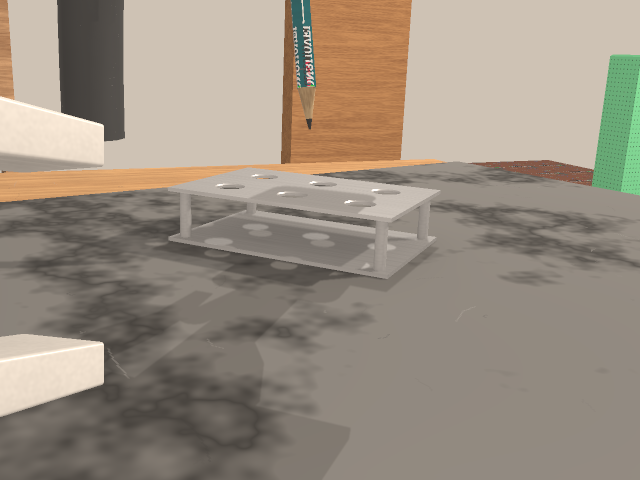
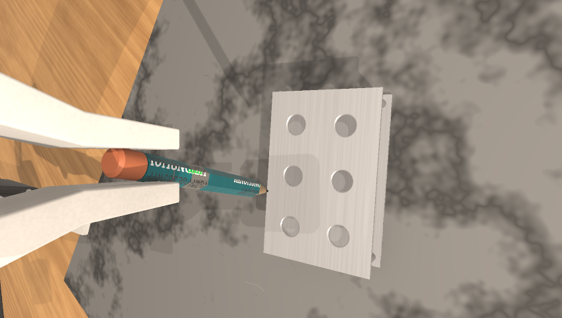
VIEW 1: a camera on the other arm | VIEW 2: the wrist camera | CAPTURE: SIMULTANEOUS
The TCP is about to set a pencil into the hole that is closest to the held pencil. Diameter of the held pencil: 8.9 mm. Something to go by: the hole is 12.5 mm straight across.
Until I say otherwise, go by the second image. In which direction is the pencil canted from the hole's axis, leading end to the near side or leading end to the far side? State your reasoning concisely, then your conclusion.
Leading end at [267, 191]
50 mm back along its center line: [215, 181]
If it were straight, that would be at [202, 201]
The difference has a component of 13.1 px to the near side
At about 1.82 px/mm, that's 13.1 / 1.82 = 7.2 mm
Its back end leans asin(7.2 / 50) = 8° that way, so its leading end points to the far side
Final answer: Far side

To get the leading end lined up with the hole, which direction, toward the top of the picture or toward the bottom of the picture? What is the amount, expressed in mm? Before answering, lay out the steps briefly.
Leading end at [267, 191], hole at [292, 175]
Gap along the axis ≈ 28.8 mm
Pushed straight in, it lands at [292, 187]
Its miss has a component of 11.2 px toward the bottom of the picture
Scale that way ≈ 1.62 px/mm
Offset = 11.2 / 1.62 = 6.9 mm
Final answer: Up, 6.9 mm

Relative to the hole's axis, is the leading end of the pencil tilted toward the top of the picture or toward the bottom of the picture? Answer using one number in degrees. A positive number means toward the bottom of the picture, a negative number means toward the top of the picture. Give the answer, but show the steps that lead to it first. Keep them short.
Leading end at [267, 191]
50 mm back along its center line: [215, 181]
If it were straight, that would be at [202, 201]
The difference has a component of 18.3 px toward the top of the picture
At about 2.44 px/mm, that's 18.3 / 2.44 = 7.5 mm
Its back end leans asin(7.5 / 50) = 9° that way, so its leading end points toward the bottom of the picture
Final answer: 9
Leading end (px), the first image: [309, 129]
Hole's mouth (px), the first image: [292, 194]
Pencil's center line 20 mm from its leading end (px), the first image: [306, 81]
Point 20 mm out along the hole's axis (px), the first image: [293, 148]
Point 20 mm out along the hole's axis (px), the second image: [276, 177]
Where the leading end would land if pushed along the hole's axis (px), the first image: [307, 196]

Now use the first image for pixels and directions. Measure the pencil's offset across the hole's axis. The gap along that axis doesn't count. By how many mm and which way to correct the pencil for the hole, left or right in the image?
6.5 mm left

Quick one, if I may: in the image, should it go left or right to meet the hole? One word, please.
left

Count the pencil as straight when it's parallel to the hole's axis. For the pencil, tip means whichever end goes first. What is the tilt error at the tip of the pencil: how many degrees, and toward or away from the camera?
10° toward the camera
